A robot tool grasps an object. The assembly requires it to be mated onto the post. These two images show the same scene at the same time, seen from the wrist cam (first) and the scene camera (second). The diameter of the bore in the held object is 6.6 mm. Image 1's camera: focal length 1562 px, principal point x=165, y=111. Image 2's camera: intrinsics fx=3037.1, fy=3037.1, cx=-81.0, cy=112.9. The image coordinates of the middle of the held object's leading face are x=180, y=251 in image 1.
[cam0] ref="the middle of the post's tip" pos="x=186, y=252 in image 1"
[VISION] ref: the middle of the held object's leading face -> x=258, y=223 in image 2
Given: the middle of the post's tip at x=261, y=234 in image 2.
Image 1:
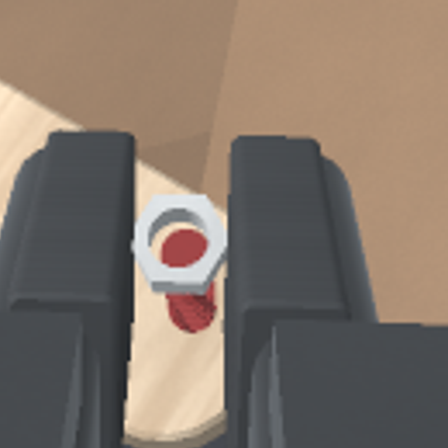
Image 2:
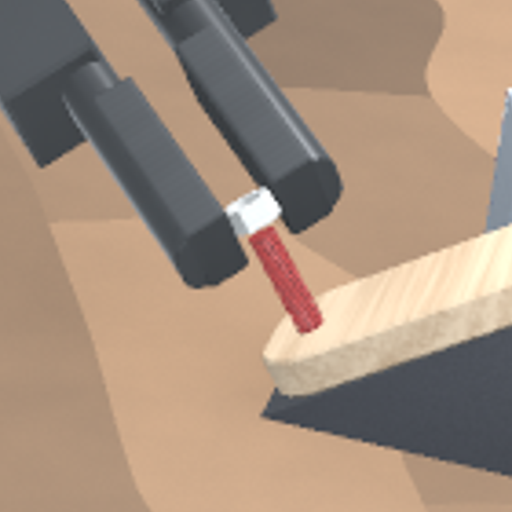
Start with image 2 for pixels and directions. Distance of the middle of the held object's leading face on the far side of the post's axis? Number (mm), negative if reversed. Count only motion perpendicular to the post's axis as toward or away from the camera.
0.6
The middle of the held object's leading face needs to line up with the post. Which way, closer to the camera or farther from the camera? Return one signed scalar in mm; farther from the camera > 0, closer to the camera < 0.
-0.6
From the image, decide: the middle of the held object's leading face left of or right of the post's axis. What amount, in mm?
right, 0.5 mm
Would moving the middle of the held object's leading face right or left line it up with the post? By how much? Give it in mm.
left, 0.5 mm
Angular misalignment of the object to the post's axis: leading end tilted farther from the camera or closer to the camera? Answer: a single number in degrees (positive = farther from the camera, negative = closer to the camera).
-3
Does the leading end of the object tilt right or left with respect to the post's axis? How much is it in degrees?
right, 1°
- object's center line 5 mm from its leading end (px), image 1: x=178, y=238
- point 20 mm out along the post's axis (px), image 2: x=214, y=147
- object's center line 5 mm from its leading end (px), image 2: x=246, y=201
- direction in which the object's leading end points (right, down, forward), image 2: [0.49, 0.86, 0.14]
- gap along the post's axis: 2.0 mm
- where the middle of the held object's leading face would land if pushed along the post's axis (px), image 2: x=263, y=232
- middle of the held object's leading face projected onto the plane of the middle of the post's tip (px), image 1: x=180, y=257
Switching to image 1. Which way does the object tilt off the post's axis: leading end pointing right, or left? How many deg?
0°
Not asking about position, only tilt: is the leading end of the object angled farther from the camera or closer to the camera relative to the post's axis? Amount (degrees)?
farther, 3°
